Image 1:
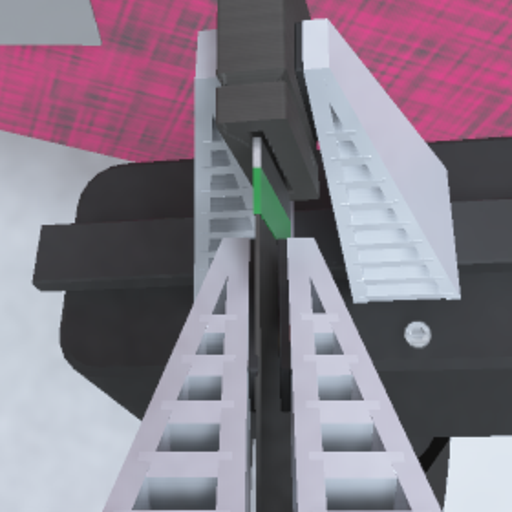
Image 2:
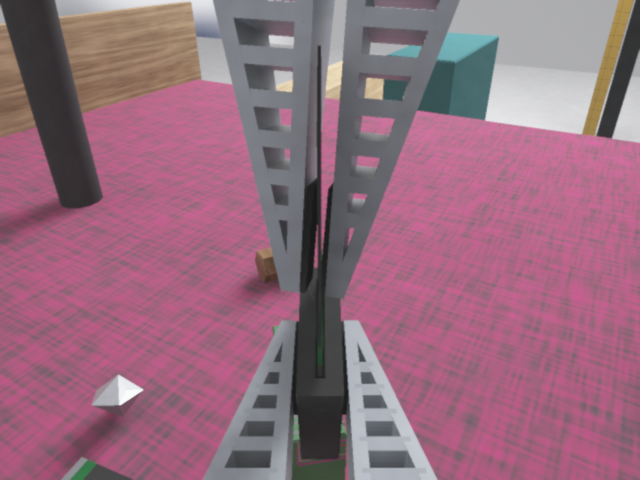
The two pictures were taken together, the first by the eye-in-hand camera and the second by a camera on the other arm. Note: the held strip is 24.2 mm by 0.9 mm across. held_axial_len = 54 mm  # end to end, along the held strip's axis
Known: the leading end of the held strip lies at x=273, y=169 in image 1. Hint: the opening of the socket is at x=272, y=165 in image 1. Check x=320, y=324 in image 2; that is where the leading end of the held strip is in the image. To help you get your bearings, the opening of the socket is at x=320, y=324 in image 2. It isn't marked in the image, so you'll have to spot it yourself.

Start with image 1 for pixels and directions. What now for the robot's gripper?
It's lined up and straight, so push it straight in.

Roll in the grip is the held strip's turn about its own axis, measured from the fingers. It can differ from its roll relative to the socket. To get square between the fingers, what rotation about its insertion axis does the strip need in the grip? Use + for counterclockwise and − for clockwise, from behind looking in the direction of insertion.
-10°

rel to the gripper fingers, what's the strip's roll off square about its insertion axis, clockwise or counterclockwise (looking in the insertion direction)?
counterclockwise

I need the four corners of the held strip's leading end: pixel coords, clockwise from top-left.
x=253, y=137, x=260, y=137, x=289, y=195, x=283, y=196

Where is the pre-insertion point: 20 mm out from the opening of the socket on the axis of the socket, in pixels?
x=274, y=312

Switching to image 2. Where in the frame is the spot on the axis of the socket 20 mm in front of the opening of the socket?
x=320, y=259

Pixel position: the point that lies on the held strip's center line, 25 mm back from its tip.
x=319, y=239

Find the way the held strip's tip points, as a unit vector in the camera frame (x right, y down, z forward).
[0.00, 0.71, 0.70]

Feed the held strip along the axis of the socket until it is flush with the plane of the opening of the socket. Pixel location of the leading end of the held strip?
x=320, y=325

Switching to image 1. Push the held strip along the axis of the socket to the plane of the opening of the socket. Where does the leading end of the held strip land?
x=273, y=166

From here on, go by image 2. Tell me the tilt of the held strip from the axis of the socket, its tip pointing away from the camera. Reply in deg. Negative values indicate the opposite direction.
0
